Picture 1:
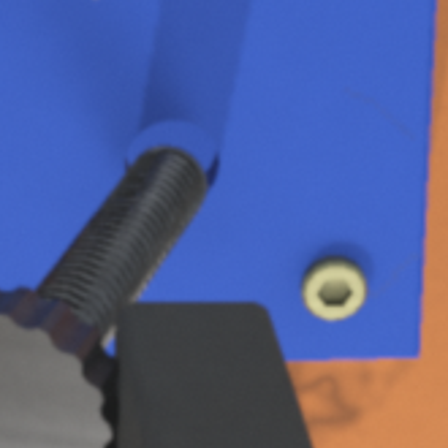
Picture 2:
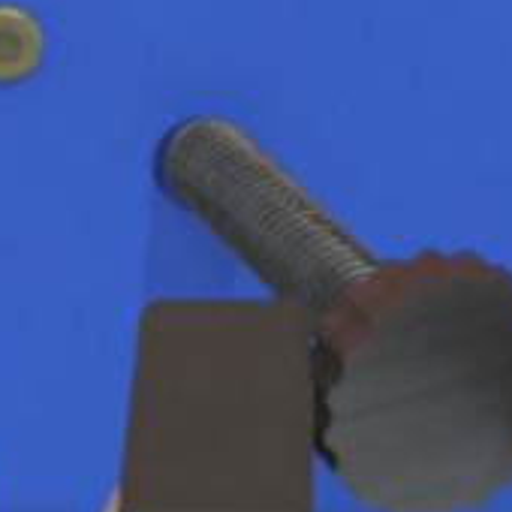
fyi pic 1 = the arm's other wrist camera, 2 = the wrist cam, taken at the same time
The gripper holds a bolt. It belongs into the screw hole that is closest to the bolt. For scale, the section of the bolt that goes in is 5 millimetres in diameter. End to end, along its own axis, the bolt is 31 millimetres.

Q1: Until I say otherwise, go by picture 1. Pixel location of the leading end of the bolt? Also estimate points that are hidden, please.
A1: [169, 181]
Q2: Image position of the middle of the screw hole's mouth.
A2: [172, 164]
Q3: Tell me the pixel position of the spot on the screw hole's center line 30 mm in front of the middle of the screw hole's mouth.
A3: [189, 407]
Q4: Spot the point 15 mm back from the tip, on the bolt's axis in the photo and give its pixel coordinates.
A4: [92, 287]
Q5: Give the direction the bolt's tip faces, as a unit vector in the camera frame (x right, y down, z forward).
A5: [0.38, -0.48, 0.79]
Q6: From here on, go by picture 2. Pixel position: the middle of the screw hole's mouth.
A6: [203, 165]
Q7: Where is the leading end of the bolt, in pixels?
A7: [206, 158]
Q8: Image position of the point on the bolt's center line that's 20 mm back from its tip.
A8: [353, 304]
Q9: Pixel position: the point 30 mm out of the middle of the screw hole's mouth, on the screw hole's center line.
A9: [235, 433]
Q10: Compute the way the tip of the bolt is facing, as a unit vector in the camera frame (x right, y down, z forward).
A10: [-0.38, -0.45, 0.81]
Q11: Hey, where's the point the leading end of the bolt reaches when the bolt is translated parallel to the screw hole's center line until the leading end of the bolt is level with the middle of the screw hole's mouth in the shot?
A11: [205, 152]
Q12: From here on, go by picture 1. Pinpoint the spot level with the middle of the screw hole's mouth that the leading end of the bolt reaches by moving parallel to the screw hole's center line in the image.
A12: [169, 176]
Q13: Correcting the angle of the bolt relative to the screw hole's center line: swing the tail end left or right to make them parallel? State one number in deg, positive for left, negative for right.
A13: -18
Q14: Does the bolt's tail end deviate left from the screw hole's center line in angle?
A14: Yes
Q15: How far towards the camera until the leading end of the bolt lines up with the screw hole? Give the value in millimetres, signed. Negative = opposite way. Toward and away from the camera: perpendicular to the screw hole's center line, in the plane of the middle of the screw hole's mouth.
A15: +0.7
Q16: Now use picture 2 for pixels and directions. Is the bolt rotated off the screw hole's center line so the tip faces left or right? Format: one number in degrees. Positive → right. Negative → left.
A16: -18
